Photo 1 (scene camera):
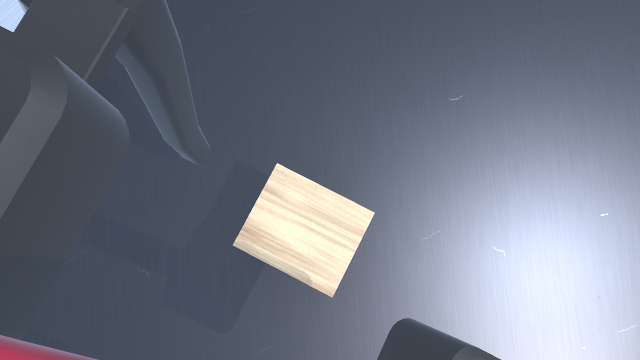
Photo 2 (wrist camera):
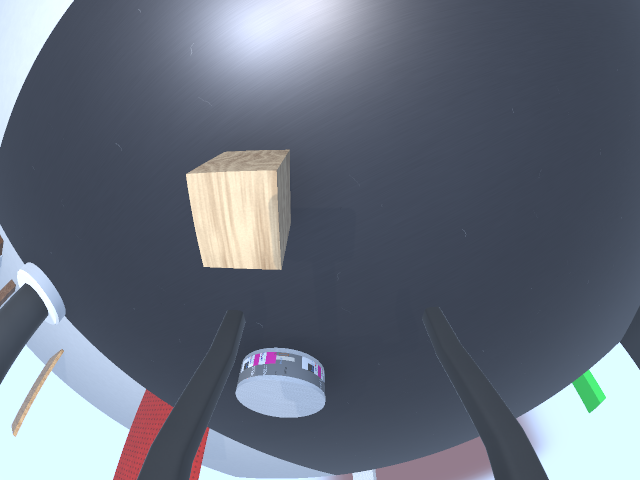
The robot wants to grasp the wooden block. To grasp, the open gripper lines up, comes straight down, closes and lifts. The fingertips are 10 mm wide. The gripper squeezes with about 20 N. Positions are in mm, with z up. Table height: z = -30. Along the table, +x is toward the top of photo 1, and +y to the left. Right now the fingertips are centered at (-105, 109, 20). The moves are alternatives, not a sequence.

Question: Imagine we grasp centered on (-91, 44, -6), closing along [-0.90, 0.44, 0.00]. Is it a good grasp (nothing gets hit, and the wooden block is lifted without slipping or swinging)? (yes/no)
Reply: yes

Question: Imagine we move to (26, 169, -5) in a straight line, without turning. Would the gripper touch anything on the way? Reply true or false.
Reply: true

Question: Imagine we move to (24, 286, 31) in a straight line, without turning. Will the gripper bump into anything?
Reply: No

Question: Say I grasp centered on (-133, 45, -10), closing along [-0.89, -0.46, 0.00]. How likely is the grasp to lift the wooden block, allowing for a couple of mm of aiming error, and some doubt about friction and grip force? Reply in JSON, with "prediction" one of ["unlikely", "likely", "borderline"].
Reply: {"prediction": "unlikely"}

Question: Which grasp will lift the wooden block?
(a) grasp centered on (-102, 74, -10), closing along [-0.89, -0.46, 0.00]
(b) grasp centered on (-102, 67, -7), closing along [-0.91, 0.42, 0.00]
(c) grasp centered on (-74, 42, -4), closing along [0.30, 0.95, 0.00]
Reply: (c)

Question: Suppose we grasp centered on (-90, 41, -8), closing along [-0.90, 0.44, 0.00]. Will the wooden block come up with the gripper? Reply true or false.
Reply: true

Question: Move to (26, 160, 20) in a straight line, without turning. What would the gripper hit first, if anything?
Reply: Nothing

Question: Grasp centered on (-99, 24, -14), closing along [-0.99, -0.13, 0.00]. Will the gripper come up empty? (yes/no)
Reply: yes

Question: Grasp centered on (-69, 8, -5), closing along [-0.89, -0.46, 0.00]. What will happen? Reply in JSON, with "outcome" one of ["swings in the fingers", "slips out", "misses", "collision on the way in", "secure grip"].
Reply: {"outcome": "misses"}

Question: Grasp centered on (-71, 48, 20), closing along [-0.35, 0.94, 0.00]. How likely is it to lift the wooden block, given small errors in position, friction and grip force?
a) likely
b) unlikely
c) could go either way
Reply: b

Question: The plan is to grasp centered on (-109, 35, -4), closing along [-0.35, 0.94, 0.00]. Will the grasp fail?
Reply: Yes
